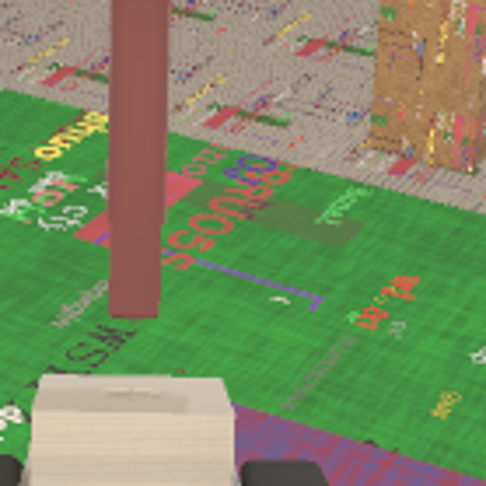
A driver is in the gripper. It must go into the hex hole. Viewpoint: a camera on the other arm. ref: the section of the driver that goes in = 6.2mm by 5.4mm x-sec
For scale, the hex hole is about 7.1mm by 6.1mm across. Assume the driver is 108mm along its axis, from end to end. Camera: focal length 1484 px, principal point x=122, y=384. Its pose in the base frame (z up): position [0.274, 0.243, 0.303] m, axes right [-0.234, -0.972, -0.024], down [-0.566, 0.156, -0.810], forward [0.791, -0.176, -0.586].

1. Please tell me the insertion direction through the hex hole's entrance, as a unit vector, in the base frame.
[-0.41, 0.14, -0.90]
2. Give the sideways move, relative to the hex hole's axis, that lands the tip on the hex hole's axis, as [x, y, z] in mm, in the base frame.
[0.0, 0.0, 0.0]
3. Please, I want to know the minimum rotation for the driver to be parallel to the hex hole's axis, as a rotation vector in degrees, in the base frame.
[0, 0, 0]
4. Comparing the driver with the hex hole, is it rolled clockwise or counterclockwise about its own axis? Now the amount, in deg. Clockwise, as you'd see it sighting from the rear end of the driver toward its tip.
Hard to tell from this view: probably between 10.0° clockwise and 19.0° counterclockwise. A closer look or another angle would help.
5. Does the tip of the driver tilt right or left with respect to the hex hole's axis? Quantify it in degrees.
0.0°
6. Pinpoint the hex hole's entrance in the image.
x=132, y=393
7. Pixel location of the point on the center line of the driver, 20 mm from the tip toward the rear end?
x=137, y=125
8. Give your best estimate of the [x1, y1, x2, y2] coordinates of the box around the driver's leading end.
[108, 312, 159, 320]
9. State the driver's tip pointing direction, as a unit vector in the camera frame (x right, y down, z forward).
[-0.02, 0.98, 0.18]
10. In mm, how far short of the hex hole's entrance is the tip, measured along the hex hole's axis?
8.3 mm
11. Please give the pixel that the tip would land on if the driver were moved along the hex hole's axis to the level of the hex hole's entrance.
x=132, y=393
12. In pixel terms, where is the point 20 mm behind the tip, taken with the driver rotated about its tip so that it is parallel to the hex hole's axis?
x=137, y=125
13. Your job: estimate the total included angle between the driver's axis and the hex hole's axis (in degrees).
0.0
